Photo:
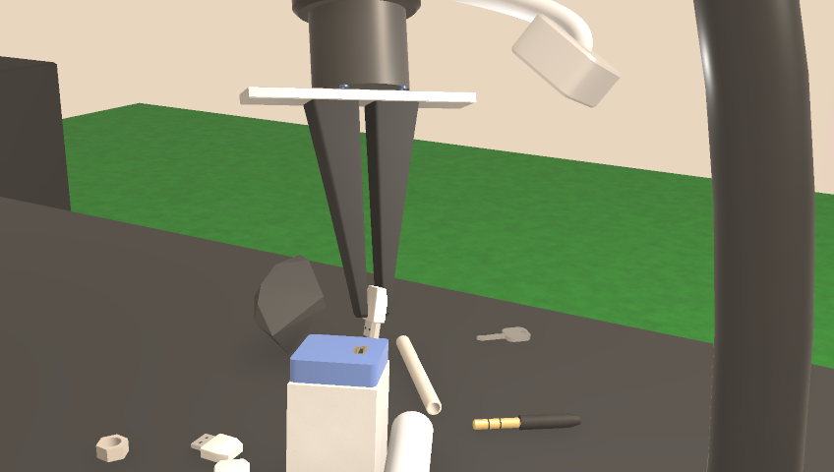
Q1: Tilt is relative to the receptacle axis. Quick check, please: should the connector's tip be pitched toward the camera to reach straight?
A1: No

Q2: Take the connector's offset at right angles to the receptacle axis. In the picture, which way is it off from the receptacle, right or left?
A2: right

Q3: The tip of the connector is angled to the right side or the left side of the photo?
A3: It is angled to the left side.

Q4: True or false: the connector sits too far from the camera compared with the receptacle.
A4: True

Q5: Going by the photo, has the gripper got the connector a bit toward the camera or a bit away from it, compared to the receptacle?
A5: A bit away from the camera, 3.7 mm.
